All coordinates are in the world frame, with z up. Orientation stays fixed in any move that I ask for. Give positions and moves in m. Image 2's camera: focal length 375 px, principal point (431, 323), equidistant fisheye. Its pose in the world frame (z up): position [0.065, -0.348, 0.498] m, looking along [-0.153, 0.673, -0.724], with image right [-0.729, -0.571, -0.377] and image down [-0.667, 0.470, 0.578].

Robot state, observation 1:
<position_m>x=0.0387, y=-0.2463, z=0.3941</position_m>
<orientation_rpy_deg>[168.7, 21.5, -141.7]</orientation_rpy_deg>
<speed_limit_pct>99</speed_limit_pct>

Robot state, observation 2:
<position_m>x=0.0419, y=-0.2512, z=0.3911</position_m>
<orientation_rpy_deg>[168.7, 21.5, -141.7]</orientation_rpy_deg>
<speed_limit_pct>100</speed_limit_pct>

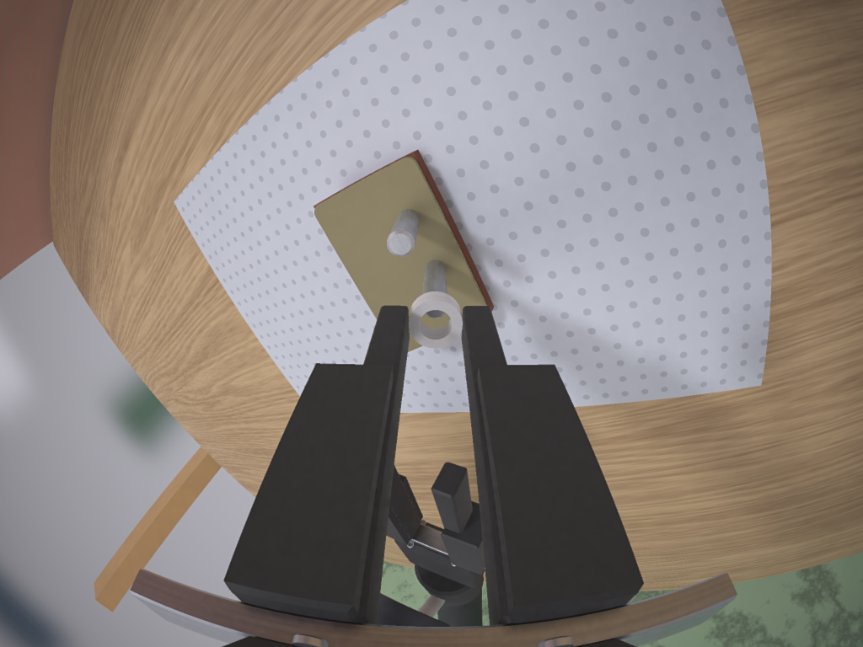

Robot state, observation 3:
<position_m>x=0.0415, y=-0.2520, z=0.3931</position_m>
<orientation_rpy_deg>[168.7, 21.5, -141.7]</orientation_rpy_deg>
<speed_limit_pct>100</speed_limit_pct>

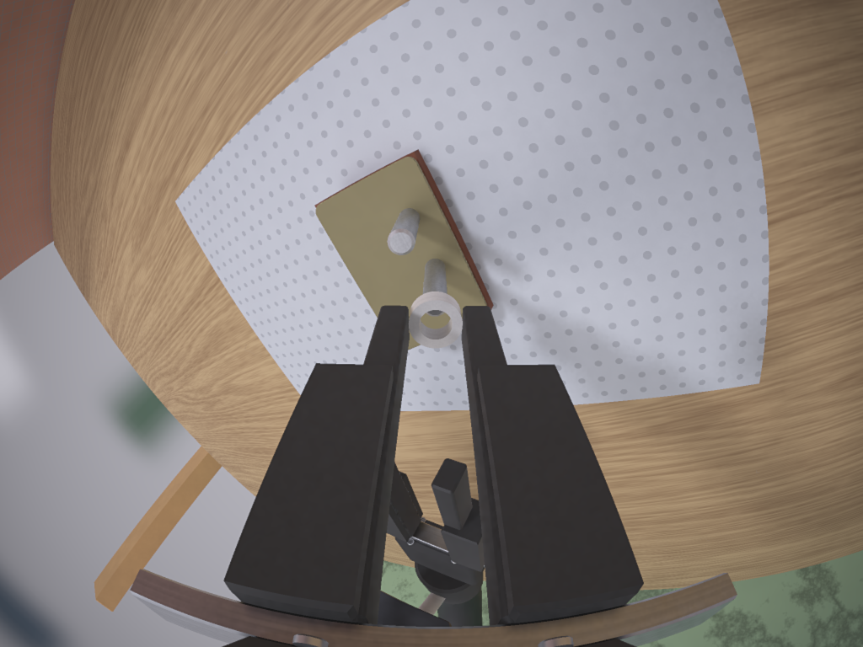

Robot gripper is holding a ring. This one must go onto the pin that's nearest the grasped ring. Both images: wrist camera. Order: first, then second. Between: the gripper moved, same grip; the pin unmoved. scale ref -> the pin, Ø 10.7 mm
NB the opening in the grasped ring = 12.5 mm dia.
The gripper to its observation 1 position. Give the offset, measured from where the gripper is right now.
x=-0.0028, y=0.0057, z=0.0010
